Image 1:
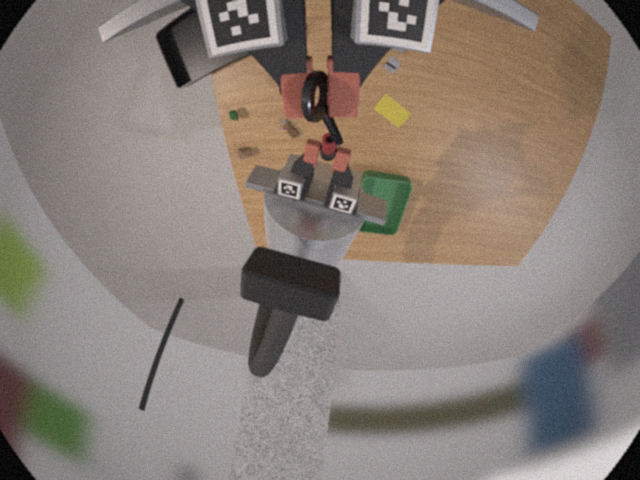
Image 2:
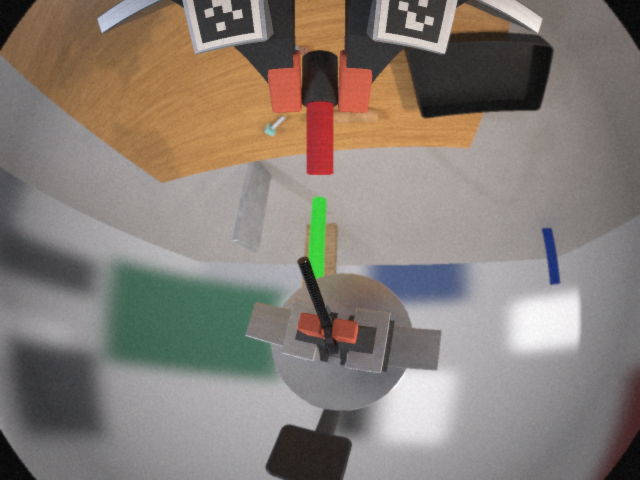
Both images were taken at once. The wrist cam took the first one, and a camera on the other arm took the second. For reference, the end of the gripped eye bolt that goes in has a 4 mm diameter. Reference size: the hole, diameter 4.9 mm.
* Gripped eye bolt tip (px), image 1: [339, 141]
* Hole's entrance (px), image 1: [329, 139]
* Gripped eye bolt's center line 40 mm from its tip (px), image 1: [313, 88]
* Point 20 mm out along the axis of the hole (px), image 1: [330, 128]
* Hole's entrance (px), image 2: [320, 174]
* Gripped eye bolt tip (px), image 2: [302, 259]
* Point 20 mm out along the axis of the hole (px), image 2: [320, 235]
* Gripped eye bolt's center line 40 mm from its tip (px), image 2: [333, 341]
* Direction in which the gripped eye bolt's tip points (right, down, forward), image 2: [-0.27, -0.88, -0.39]
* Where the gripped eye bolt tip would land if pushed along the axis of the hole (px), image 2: [300, 175]
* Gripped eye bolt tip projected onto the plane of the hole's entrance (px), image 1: [335, 153]
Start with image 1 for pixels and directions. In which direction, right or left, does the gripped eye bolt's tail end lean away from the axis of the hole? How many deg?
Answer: Left, 14 deg
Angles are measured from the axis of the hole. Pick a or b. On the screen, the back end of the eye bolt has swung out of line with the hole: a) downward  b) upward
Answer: b
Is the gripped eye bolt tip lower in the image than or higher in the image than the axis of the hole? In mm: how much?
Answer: Lower, 8.0 mm
